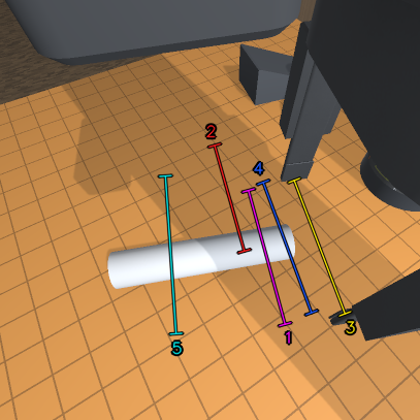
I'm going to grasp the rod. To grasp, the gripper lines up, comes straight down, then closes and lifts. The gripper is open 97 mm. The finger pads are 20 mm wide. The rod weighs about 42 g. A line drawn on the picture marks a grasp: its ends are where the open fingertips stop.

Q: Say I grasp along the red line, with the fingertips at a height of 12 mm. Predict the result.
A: A finger hits the rod on the way in.
